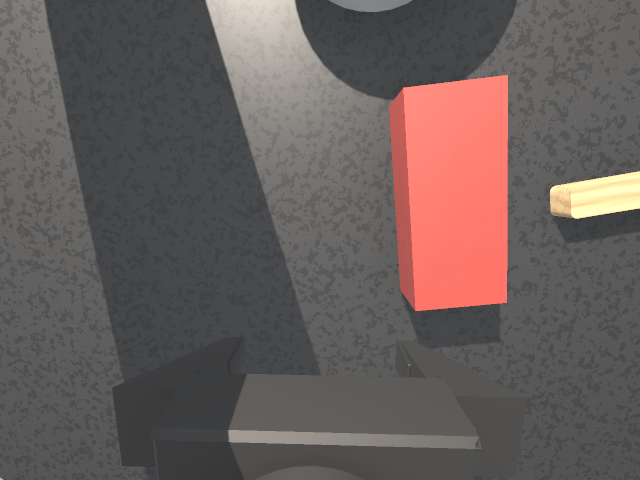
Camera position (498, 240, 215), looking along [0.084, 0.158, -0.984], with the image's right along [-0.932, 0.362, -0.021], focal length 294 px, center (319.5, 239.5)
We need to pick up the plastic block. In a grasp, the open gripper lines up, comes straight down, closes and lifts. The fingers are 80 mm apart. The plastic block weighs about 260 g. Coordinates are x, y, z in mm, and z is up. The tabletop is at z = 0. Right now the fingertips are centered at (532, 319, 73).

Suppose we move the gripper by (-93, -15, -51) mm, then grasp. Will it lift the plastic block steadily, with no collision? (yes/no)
yes

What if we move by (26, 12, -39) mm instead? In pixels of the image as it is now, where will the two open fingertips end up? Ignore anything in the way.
(233, 346) and (351, 349)

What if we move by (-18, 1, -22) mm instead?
(282, 321) and (416, 324)
